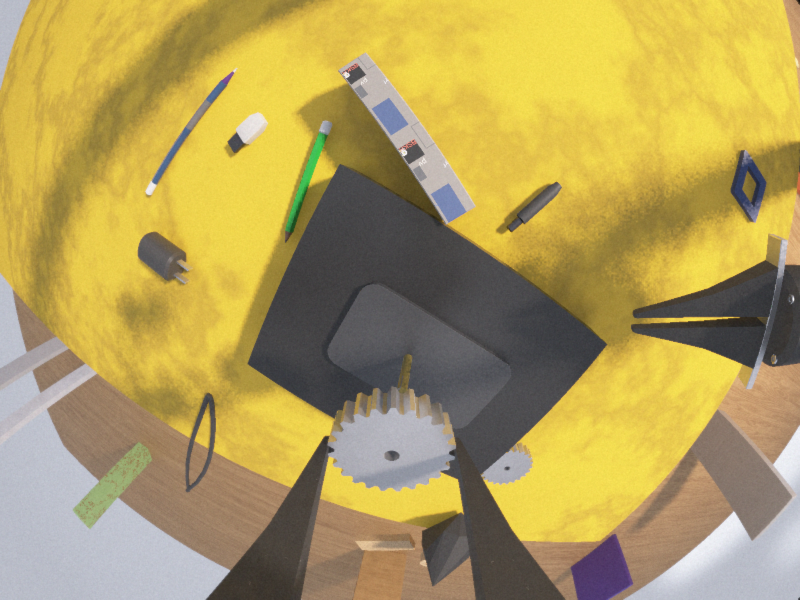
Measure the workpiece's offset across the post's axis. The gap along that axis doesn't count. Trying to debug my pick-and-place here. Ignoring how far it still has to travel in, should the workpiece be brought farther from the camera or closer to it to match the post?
Farther
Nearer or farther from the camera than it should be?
nearer
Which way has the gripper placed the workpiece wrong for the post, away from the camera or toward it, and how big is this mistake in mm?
Toward the camera, 5 mm.
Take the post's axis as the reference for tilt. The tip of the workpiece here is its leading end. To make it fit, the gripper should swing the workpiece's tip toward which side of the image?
Right
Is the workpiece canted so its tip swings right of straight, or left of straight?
Left
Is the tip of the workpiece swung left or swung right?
It's swung left.
